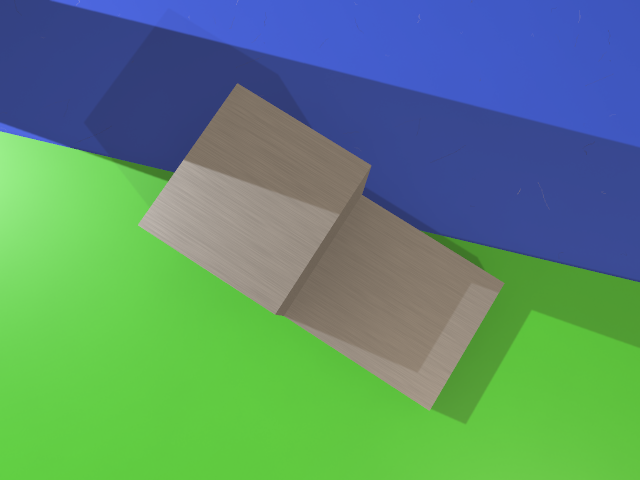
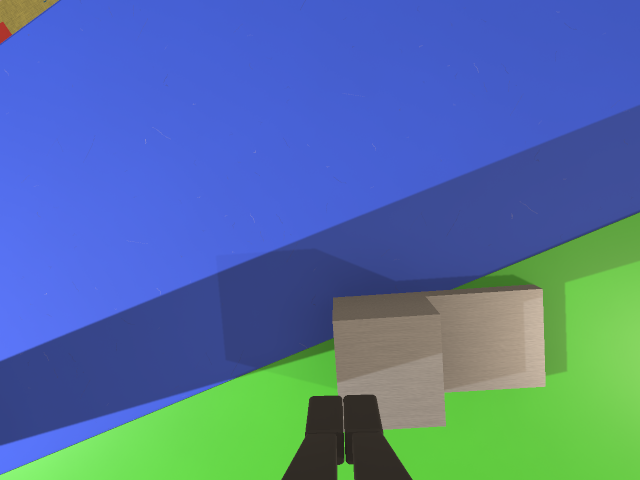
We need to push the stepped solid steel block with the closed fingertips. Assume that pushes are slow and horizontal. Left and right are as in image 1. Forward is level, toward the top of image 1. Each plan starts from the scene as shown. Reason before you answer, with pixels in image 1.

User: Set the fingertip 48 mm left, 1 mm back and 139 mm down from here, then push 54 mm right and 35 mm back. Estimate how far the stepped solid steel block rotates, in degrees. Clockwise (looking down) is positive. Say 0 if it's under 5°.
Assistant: Center of mass: [296, 234]
Path: [141, 150] to [269, 231]
Looking along the push, its line passes 3 mm right of the center of mass.
That leaves almost no lever to turn it.
Answer: 0

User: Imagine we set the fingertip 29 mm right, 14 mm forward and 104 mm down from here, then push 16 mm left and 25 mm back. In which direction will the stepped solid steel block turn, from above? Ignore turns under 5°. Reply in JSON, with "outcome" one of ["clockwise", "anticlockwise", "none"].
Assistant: Center of mass: [296, 234]
Path: [323, 79] to [278, 145]
Looking along the push, its line passes 20 mm right of the center of mass.
Pushing on the right turns it counterclockwise.
Answer: {"outcome": "anticlockwise"}

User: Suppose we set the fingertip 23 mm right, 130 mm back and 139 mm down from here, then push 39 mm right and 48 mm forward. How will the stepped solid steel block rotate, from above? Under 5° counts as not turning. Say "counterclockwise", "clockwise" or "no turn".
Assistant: Center of mass: [296, 234]
Path: [307, 471] to [406, 344]
Looking along the push, its line passes 60 mm right of the center of mass.
Pushing on the right turns it counterclockwise.
Answer: counterclockwise
